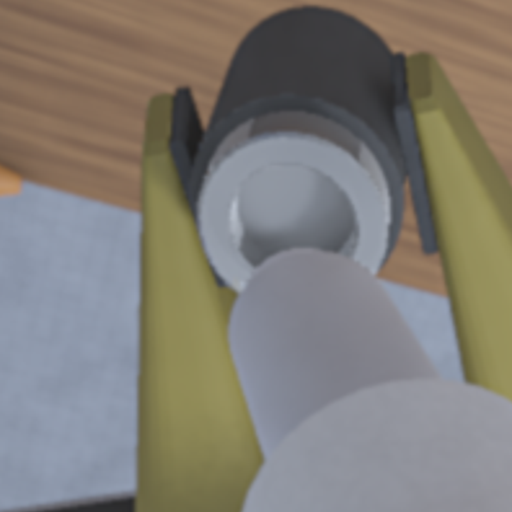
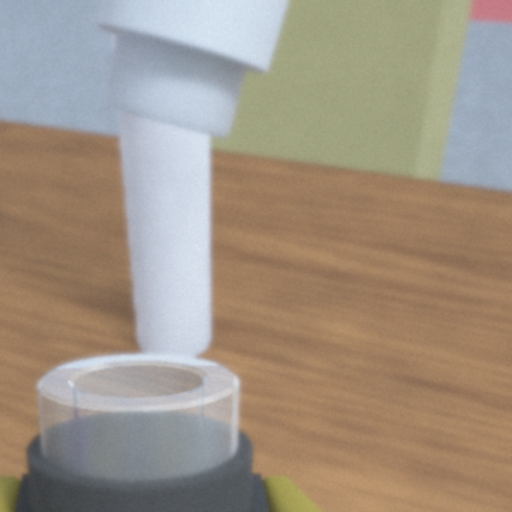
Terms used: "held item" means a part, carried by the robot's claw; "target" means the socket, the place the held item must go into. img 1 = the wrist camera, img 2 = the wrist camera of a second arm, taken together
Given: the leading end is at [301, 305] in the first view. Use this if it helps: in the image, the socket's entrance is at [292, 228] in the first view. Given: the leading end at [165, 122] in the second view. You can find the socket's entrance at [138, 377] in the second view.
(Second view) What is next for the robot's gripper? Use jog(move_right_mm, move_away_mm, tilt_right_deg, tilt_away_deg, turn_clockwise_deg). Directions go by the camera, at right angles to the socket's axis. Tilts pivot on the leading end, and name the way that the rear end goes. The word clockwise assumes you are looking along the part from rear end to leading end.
jog(-2.6, -1.2, -15, 2, 0)
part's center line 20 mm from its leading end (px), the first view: [350, 410]
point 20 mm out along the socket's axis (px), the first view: [275, 316]
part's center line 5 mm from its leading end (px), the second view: [180, 56]
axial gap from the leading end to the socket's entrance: 21.3 mm
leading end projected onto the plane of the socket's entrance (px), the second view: [166, 373]
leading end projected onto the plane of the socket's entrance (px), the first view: [316, 212]
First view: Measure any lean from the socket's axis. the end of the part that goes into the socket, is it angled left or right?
left
